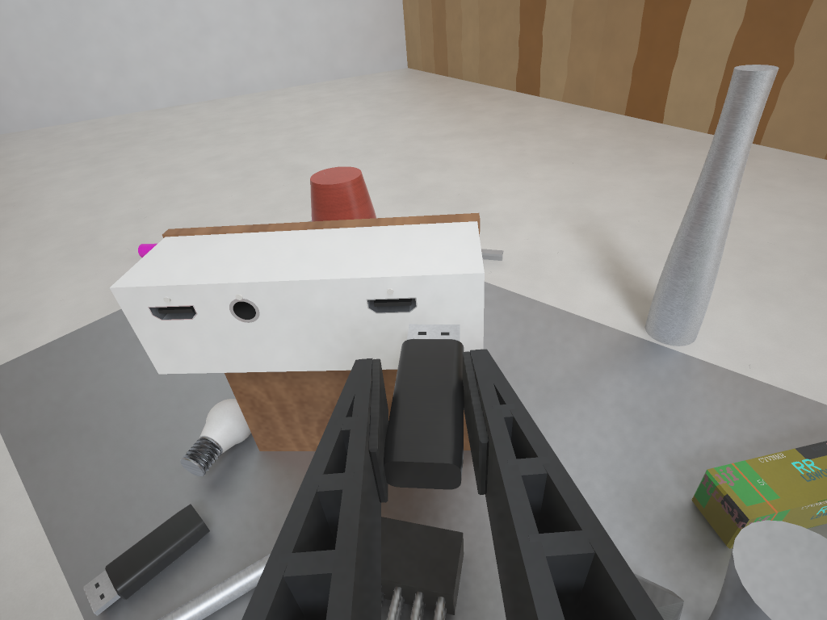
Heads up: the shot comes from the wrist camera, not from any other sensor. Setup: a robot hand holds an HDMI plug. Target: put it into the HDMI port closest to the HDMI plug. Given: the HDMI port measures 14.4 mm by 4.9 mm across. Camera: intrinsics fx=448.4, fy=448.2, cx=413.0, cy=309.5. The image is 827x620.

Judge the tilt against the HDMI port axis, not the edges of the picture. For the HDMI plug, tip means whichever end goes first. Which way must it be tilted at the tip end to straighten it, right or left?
left
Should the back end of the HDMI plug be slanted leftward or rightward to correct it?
It should be slanted rightward.
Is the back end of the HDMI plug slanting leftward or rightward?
It slants leftward.
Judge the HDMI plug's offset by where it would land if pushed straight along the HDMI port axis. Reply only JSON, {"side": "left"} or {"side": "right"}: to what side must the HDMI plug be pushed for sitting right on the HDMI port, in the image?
{"side": "left"}
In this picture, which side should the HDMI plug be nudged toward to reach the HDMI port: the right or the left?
It should be nudged toward the left.
